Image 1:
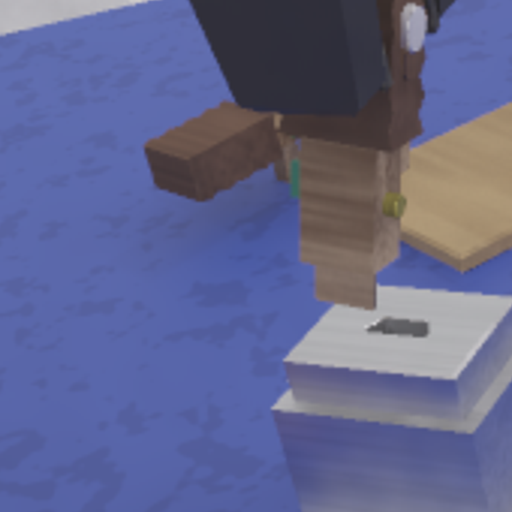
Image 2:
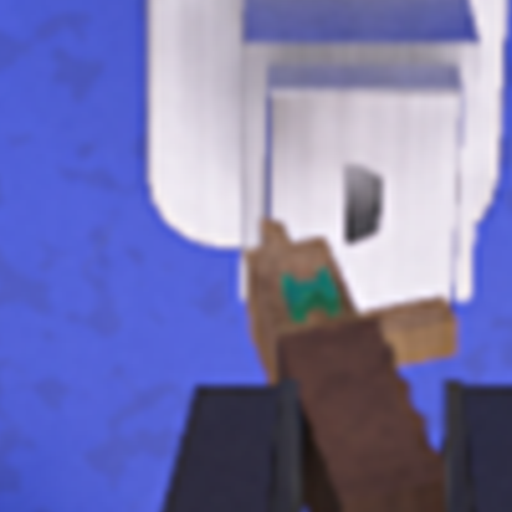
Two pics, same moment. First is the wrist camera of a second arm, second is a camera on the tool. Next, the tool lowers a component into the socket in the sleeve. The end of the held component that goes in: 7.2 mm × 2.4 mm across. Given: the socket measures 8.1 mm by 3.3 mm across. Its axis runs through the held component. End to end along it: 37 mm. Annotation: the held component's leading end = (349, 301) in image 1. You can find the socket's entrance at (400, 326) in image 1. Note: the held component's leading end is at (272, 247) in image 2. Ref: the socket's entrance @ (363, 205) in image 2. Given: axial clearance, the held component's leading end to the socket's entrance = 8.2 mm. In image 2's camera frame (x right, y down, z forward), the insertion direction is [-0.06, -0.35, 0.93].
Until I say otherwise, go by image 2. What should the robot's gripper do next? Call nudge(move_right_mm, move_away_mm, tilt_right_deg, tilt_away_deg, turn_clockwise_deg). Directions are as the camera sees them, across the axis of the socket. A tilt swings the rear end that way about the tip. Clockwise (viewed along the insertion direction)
nudge(8.1, 1.1, -12, -9, 4)
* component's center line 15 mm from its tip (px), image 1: (350, 168)
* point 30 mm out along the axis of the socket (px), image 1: (343, 83)
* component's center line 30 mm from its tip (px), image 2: (369, 487)
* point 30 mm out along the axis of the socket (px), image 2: (384, 390)
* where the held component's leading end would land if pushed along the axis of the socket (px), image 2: (270, 201)
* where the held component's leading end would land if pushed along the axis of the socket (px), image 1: (365, 364)

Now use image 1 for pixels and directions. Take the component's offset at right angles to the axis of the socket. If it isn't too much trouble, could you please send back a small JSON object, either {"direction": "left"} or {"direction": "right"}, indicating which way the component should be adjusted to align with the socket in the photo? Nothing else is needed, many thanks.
{"direction": "right"}

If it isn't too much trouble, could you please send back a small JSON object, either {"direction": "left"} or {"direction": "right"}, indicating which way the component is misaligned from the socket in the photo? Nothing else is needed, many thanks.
{"direction": "left"}
